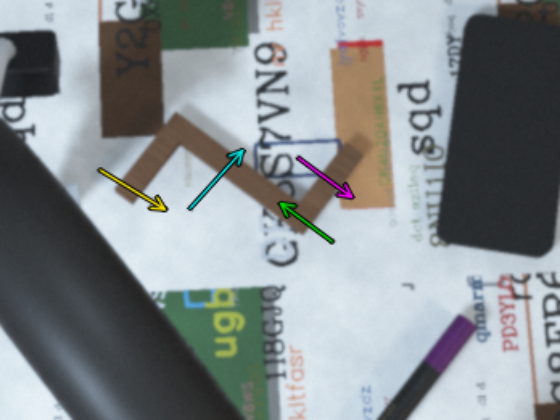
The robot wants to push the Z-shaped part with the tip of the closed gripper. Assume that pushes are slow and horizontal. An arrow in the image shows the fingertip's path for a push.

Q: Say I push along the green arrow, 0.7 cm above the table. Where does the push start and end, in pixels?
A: From (332, 241) to (280, 203)

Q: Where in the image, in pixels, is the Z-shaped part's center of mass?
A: (239, 173)

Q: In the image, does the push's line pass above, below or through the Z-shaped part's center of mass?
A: Through it

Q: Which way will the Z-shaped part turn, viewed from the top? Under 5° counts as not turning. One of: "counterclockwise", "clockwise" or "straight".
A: straight
